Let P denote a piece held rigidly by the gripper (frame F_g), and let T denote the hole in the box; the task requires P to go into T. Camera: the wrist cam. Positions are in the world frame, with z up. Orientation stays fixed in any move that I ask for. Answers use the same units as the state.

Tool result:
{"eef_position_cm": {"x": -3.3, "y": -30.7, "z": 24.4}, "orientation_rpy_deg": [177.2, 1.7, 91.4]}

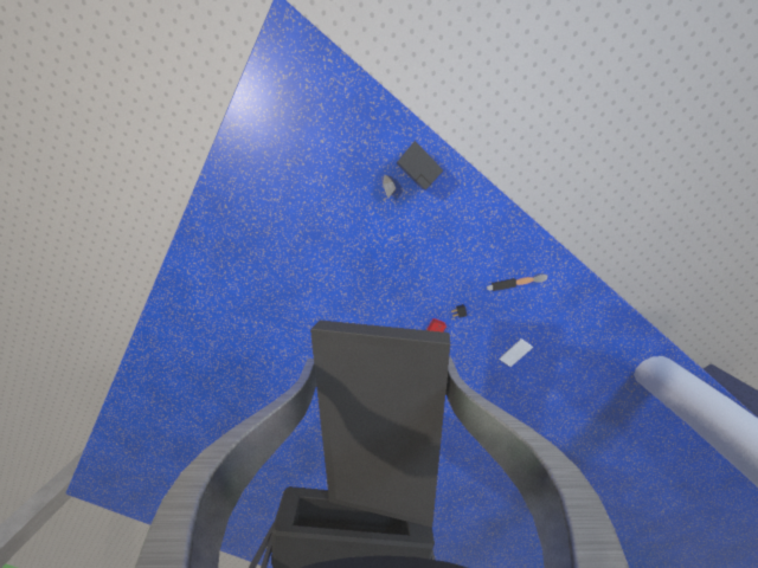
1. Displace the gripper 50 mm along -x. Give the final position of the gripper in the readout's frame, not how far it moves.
{"x": -8.3, "y": -30.7, "z": 24.4}
